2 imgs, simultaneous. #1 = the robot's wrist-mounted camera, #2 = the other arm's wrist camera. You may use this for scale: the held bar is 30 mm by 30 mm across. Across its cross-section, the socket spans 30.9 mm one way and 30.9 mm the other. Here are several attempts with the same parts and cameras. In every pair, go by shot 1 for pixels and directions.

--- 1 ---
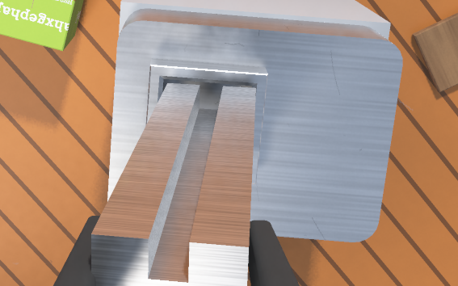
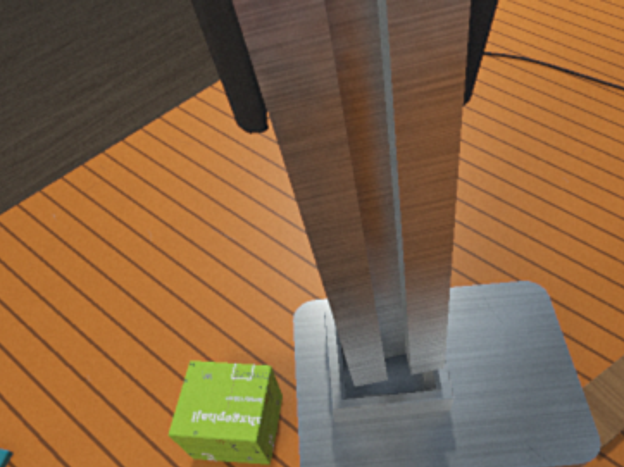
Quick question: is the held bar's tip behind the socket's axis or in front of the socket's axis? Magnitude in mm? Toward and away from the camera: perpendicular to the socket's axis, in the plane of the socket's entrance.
in front, 1.1 mm
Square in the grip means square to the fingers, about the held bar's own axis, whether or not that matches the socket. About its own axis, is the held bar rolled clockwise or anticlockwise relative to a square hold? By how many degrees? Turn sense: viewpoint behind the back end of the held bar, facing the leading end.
0°

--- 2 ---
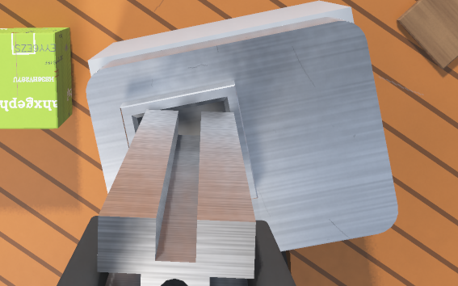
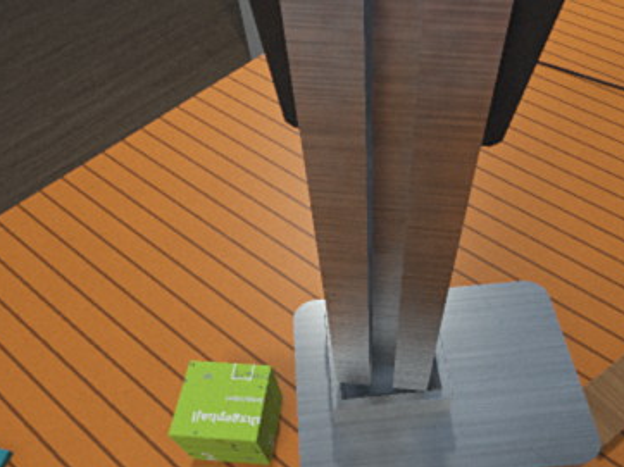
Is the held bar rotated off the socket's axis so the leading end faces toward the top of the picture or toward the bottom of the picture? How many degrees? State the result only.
0°
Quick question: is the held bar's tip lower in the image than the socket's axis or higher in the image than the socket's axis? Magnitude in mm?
higher, 0.2 mm
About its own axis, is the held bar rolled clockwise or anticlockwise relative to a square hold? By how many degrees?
0°

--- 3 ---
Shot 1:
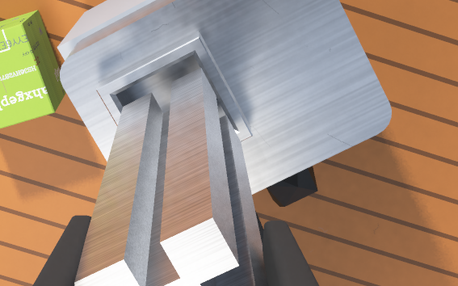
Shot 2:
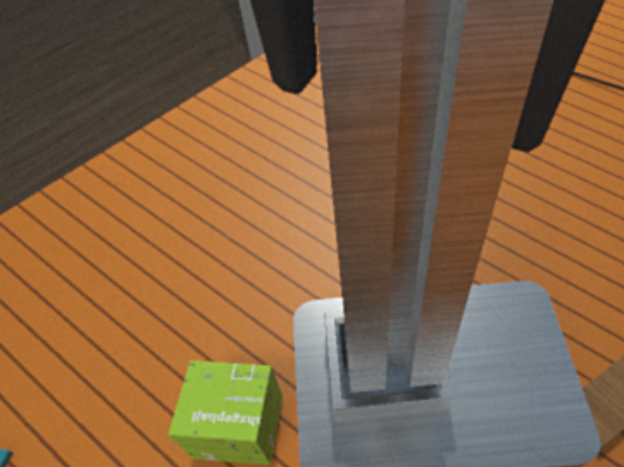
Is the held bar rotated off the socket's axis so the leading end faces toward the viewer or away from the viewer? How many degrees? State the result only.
0°
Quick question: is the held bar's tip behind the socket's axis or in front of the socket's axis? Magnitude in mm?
behind, 1.8 mm
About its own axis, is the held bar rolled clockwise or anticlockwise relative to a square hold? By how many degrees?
anticlockwise, 29°

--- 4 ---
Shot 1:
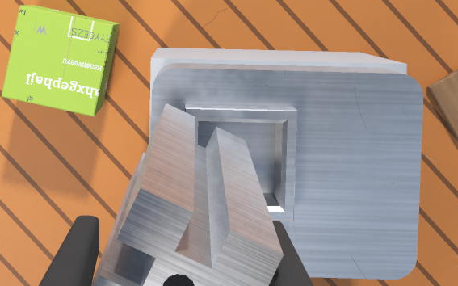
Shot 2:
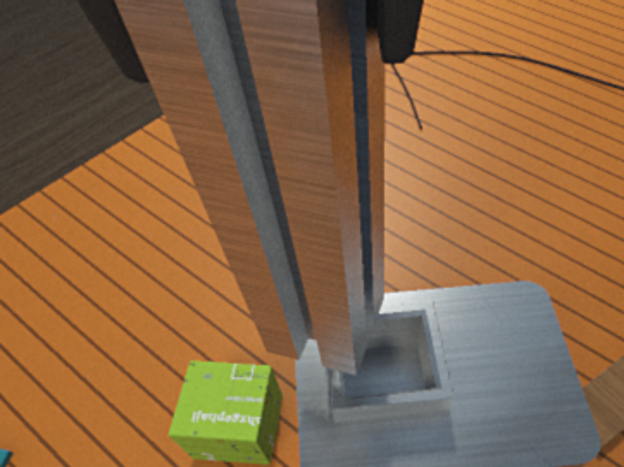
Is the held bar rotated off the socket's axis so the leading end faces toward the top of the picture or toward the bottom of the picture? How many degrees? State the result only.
up, 1°
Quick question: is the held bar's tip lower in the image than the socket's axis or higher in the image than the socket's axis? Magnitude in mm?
higher, 4.4 mm
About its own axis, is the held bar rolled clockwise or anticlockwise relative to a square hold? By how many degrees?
clockwise, 24°

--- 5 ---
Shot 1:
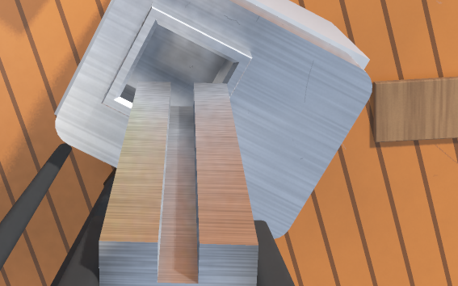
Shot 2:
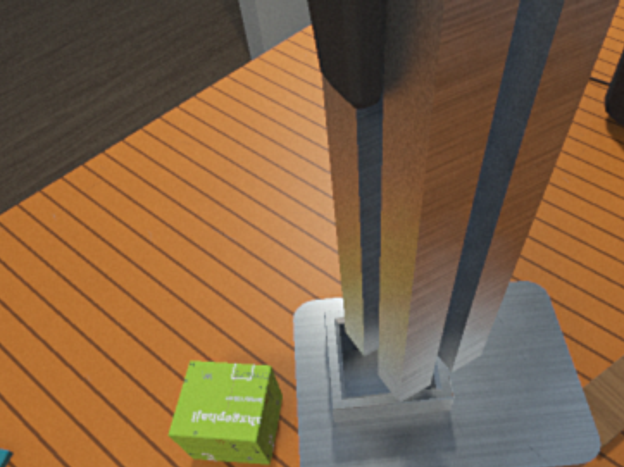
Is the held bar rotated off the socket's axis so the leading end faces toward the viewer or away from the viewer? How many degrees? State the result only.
0°
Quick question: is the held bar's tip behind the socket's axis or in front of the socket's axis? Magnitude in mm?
behind, 10.5 mm
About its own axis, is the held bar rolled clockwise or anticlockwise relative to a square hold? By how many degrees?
0°

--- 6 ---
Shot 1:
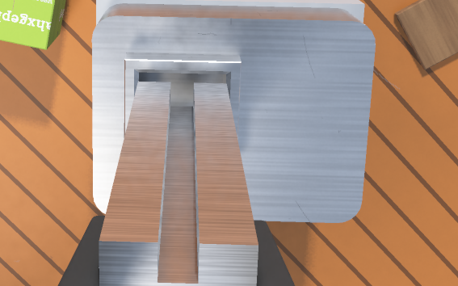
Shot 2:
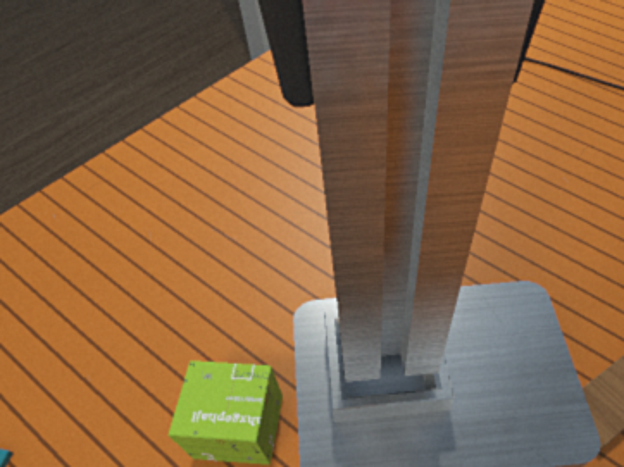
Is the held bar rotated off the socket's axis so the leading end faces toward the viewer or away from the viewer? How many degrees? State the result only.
0°
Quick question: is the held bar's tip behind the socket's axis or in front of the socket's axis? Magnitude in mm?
0.0 mm
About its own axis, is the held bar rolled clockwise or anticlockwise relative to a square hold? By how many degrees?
0°
